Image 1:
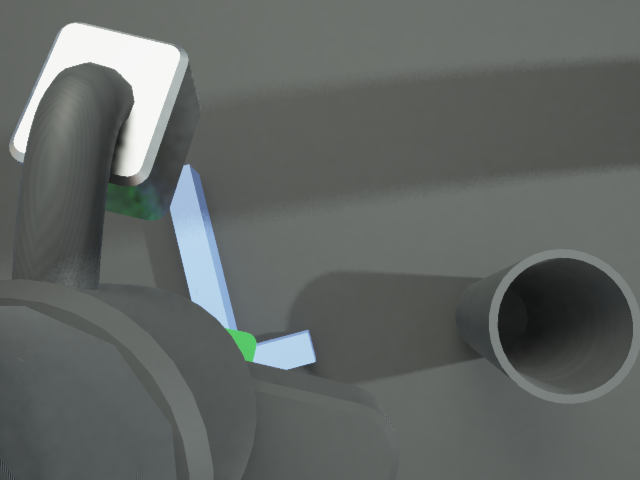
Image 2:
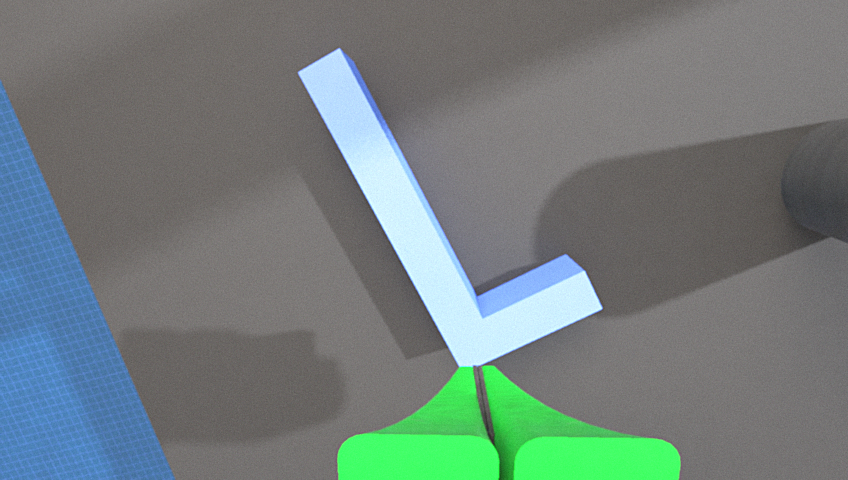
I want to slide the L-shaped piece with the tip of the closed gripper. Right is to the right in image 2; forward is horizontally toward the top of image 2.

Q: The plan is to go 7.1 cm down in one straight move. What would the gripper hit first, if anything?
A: The L-shaped piece
